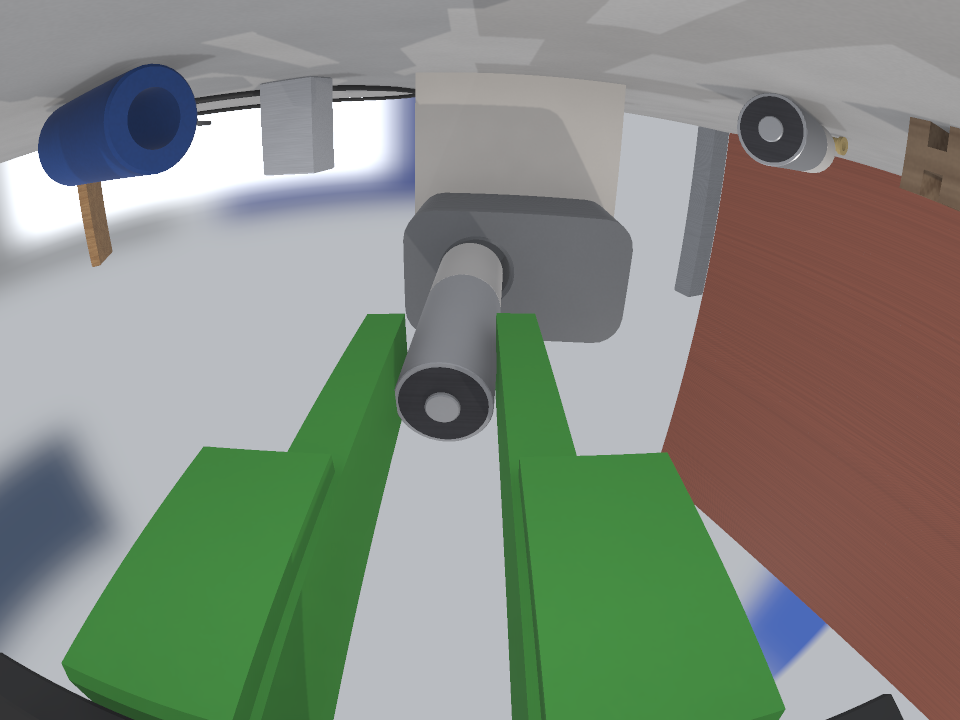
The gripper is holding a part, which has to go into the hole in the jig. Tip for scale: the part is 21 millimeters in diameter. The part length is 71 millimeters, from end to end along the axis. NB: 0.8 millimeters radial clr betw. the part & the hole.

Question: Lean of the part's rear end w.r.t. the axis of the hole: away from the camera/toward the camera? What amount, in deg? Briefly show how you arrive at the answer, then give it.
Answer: If it were straight, the part would be seen about 19° from end-on
It's seen about 23° from end-on
Its rear end leans 23 - 19 = 4° away from the camera, so its tip points toward the camera
Answer: Away, 4°
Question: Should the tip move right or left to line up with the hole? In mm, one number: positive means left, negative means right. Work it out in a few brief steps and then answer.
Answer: Tip at [471, 272], hole at [476, 273]
Gap along the axis ≈ 2.2 mm
Pushed straight in, it lands at [471, 270]
Its miss has a component of 5.3 px left
Scale that way ≈ 2.98 px/mm
Offset = 5.3 / 2.98 = 1.8 mm
Answer: -1.8
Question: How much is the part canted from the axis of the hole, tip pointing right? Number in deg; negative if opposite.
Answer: 2
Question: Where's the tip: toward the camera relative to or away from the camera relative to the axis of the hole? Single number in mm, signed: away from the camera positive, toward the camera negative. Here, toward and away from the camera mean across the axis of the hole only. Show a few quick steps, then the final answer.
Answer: Tip at [471, 272], hole at [476, 273]
Gap along the axis ≈ 2.2 mm
Pushed straight in, it lands at [471, 270]
Its miss has a component of 2.1 px toward the camera
Scale that way ≈ 2.81 px/mm
Offset = 2.1 / 2.81 = 0.7 mm
Answer: -0.7
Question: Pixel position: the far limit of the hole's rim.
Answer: [472, 303]
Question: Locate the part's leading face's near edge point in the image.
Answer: [474, 242]
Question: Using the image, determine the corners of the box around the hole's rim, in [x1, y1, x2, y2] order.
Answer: [443, 240, 509, 303]
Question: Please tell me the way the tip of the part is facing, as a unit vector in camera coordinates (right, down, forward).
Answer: [0.07, -0.55, 0.83]
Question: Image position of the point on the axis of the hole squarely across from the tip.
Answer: [476, 275]
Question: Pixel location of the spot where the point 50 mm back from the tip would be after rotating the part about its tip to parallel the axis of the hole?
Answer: [461, 339]
